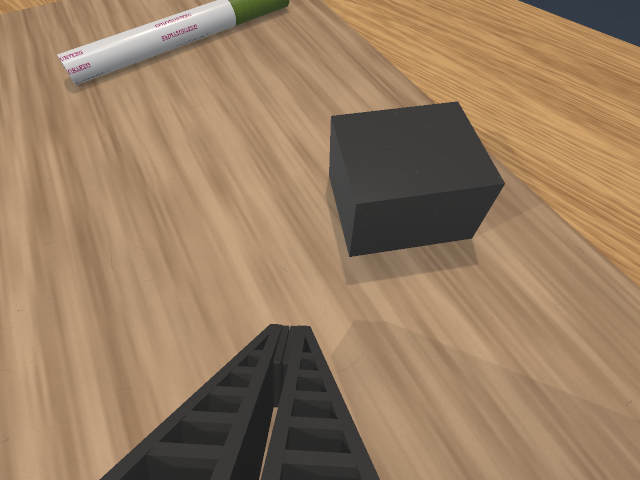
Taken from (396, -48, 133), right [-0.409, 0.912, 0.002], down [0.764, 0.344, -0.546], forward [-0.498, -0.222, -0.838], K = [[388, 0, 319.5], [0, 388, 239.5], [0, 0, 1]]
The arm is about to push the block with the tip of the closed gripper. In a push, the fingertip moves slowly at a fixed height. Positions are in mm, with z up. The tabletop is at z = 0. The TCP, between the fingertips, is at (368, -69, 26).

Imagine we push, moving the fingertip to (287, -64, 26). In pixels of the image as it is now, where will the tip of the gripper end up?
(396, 160)

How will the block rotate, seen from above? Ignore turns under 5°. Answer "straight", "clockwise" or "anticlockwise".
clockwise
